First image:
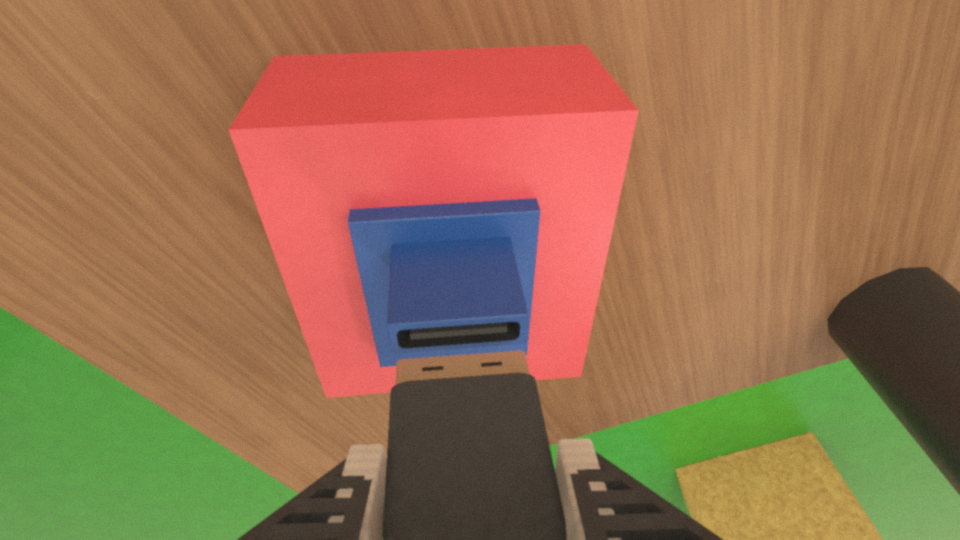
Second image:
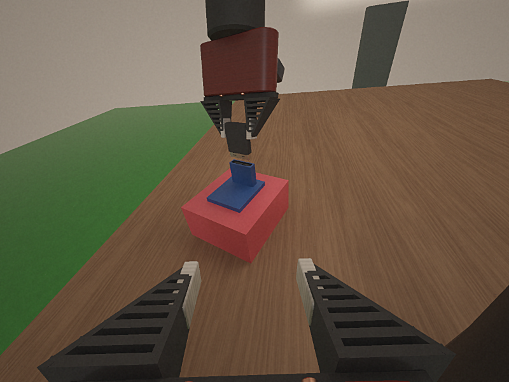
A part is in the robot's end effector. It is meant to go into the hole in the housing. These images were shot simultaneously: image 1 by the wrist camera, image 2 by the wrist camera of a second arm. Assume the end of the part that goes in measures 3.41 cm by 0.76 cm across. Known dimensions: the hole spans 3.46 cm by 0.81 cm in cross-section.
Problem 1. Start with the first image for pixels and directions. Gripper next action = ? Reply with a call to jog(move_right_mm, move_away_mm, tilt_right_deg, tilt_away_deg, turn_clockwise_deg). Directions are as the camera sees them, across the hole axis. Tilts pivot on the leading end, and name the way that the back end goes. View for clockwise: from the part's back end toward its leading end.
jog(0.0, 0.0, 0, 0, 0)
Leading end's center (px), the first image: (461, 363)
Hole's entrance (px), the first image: (459, 335)
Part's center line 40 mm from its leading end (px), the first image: (473, 518)
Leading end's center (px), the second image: (240, 157)
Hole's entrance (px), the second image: (241, 163)
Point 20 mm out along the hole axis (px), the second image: (239, 150)
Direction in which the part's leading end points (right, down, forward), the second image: [0.11, 0.80, 0.59]
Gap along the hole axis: 9.9 mm
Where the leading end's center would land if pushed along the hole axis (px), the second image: (241, 163)
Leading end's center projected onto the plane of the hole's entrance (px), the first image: (459, 335)
